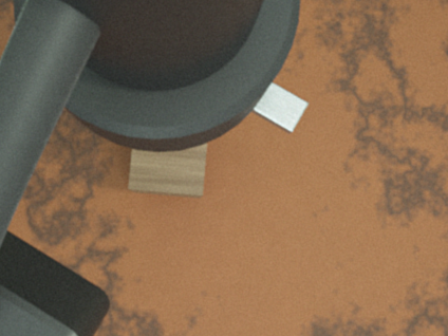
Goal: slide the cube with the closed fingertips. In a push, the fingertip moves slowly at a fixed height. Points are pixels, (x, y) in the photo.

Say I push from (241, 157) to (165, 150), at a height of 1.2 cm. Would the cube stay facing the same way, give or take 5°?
No.
